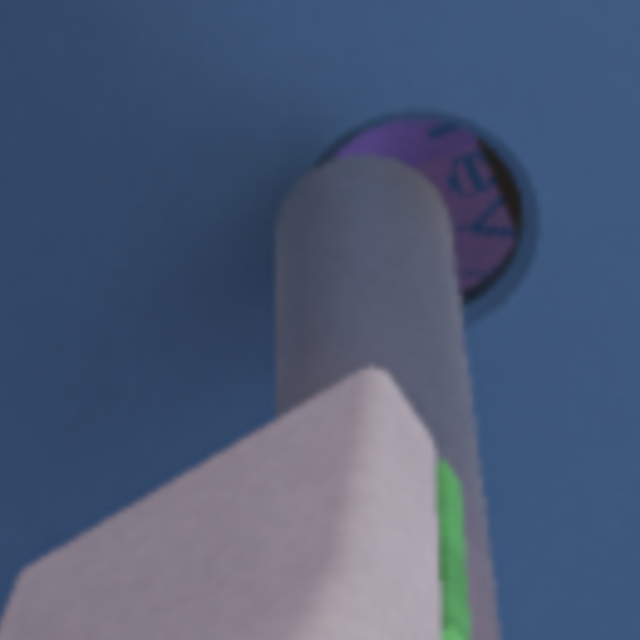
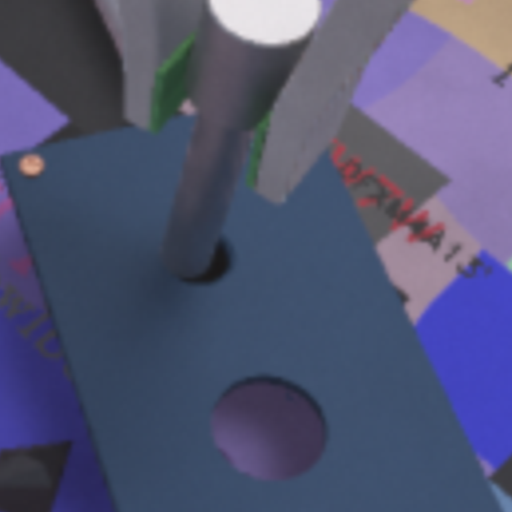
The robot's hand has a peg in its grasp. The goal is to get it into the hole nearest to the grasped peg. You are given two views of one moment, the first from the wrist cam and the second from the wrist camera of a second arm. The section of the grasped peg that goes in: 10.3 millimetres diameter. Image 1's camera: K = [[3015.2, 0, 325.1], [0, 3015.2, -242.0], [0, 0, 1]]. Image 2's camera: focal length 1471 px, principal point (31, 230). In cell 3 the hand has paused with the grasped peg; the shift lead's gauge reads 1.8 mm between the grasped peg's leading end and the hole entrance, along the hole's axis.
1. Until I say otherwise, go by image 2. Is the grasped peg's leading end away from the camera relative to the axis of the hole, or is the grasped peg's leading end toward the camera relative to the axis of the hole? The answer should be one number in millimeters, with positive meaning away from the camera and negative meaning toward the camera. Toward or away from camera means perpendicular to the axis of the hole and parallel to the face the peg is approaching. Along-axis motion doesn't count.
-1.7
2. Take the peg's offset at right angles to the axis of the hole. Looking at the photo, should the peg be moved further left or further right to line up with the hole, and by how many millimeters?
Further right, 2.8 mm
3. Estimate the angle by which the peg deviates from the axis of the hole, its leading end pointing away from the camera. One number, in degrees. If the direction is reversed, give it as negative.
2
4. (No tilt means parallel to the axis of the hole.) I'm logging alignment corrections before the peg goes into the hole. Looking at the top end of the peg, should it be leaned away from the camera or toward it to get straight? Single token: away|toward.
away
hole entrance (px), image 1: (418, 224)
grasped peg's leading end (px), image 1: (363, 235)
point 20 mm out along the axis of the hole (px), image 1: (422, 374)
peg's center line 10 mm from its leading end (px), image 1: (368, 316)
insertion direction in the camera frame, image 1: [0.02, -0.25, 0.97]
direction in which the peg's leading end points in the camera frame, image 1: [-0.02, -0.30, 0.95]
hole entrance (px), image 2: (199, 255)
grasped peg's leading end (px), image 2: (185, 254)
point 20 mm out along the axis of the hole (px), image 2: (211, 197)
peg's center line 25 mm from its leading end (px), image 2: (206, 185)
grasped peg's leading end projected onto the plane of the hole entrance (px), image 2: (184, 259)
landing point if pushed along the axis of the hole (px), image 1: (363, 223)
